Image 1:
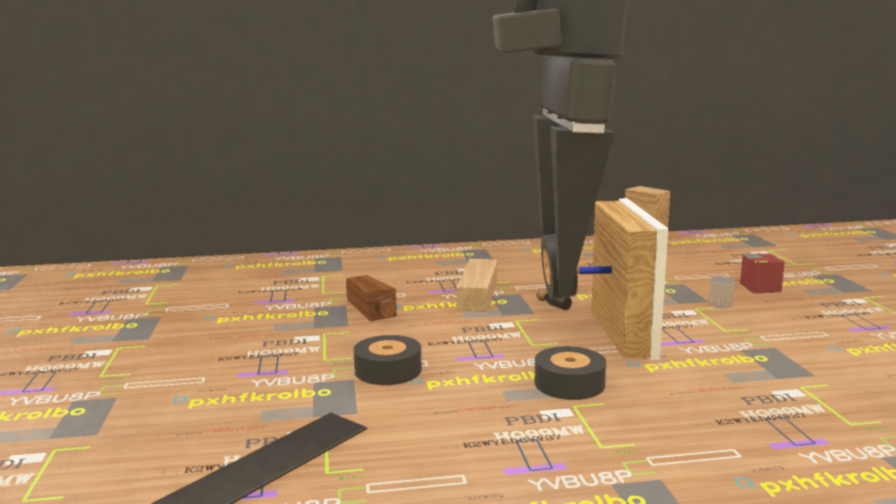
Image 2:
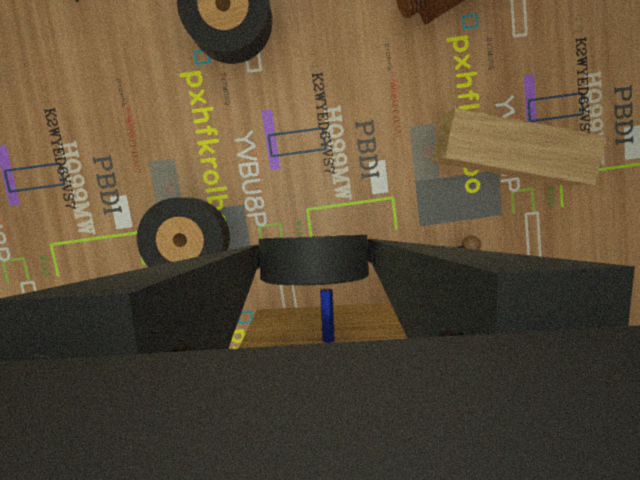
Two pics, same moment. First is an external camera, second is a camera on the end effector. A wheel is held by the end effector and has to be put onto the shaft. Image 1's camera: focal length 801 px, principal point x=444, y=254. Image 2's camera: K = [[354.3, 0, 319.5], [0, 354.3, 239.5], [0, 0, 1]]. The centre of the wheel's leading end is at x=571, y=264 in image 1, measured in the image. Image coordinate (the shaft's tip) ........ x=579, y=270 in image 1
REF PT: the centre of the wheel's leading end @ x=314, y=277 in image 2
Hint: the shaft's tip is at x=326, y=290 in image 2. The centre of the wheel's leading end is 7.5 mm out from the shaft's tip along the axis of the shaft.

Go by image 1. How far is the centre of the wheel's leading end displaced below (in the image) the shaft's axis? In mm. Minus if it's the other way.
-4.9
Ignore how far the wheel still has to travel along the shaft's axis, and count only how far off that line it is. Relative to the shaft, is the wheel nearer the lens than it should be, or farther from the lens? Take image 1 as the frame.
Nearer
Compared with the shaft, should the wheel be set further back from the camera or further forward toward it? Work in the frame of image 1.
Further back
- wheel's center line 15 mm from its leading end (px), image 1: x=550, y=266
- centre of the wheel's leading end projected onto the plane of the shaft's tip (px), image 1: x=581, y=264
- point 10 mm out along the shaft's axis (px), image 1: x=566, y=271
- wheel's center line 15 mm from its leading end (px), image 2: x=313, y=243
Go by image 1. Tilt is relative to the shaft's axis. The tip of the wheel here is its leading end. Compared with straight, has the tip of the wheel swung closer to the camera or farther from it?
closer
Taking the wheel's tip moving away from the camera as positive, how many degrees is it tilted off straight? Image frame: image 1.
-2°
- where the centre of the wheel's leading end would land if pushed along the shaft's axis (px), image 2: x=315, y=294
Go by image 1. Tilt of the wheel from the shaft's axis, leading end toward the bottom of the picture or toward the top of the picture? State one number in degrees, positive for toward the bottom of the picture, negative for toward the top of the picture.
-5
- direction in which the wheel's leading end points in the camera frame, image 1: [0.99, -0.12, 0.02]
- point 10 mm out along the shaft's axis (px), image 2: x=325, y=268
